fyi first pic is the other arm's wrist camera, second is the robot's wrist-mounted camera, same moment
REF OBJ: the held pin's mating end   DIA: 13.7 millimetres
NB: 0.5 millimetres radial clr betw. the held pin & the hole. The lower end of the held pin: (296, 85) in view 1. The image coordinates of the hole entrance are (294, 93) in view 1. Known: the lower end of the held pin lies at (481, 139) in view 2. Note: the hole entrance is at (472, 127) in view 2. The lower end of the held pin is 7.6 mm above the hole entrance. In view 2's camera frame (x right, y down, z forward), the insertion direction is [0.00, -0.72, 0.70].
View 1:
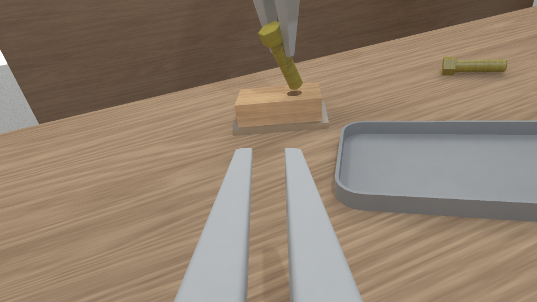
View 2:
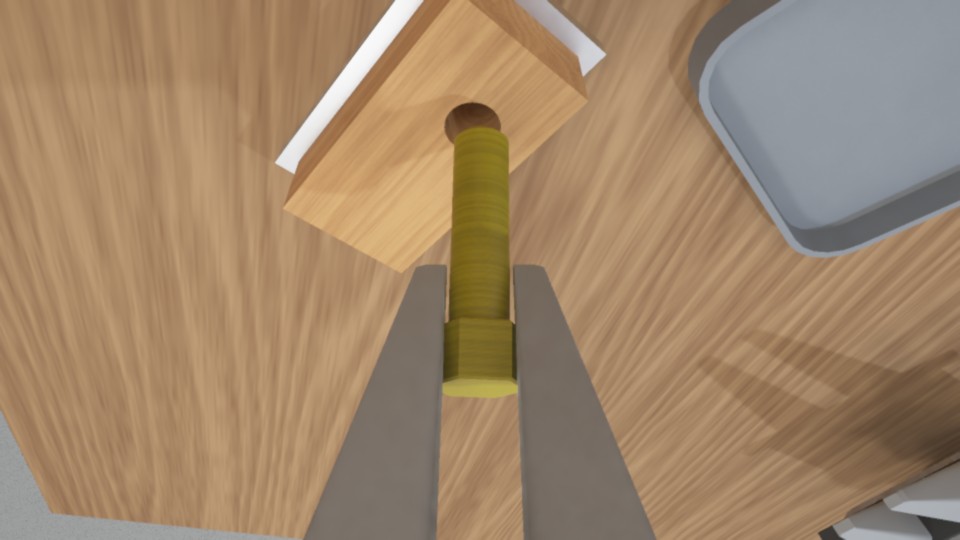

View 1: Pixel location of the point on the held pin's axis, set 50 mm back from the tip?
(275, 40)
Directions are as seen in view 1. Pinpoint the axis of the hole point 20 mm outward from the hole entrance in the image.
(292, 73)
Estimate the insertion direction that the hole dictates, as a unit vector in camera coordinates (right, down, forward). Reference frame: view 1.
[0.12, 0.85, 0.51]
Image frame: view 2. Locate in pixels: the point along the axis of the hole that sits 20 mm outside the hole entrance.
(471, 174)
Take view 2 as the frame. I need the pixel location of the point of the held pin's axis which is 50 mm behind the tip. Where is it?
(479, 330)
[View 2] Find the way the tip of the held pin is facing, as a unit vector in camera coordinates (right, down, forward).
[0.01, -0.92, 0.39]
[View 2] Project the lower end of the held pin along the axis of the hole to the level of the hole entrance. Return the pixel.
(481, 122)
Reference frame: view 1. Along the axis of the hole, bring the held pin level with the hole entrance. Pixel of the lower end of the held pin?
(297, 93)
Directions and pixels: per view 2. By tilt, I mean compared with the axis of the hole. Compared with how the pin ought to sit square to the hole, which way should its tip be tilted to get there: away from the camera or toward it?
Away from the camera
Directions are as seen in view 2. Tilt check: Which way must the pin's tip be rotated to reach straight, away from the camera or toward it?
The tip must be rotated 22° away from the camera.
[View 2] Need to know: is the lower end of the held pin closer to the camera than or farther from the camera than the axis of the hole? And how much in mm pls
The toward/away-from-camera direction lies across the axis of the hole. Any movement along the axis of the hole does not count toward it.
Closer, 1.5 mm
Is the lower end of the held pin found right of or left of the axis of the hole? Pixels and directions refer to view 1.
Right
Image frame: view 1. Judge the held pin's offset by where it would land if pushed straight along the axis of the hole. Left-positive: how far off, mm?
-2.6 mm
